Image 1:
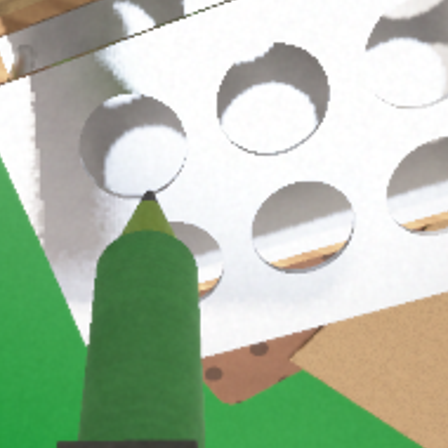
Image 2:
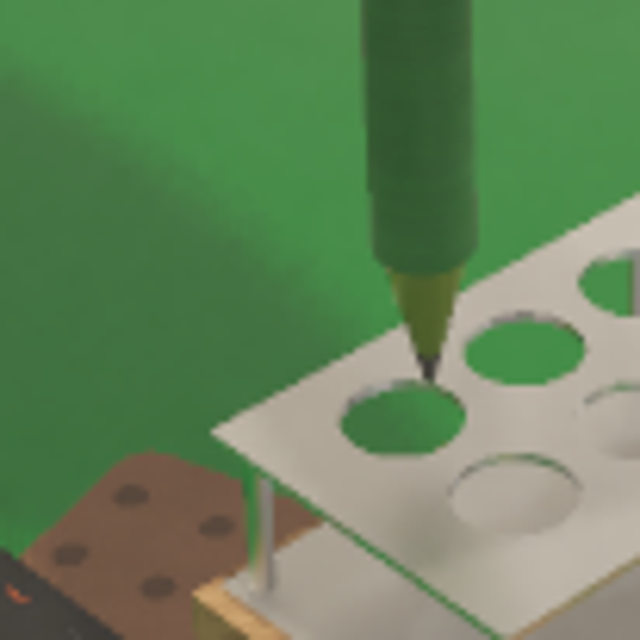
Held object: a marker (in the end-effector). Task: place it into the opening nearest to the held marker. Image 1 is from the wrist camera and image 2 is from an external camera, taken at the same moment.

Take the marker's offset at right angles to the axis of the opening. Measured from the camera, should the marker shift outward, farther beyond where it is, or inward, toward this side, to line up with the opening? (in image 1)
Inward

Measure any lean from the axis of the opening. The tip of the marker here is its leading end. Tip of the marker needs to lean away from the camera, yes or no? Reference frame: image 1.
Yes

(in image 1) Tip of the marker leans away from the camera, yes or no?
No

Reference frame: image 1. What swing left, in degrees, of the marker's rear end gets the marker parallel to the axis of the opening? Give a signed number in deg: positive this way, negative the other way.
-1
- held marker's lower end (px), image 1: [149, 194]
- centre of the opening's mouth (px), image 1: [133, 148]
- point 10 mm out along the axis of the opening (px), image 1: [132, 168]
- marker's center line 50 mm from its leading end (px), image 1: [144, 339]
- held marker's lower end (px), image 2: [429, 380]
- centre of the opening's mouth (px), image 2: [402, 418]
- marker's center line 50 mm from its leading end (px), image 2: [421, 152]
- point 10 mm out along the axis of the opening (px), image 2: [401, 373]
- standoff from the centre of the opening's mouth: 11 mm
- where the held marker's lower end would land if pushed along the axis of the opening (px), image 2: [431, 428]
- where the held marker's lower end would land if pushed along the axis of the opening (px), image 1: [149, 171]
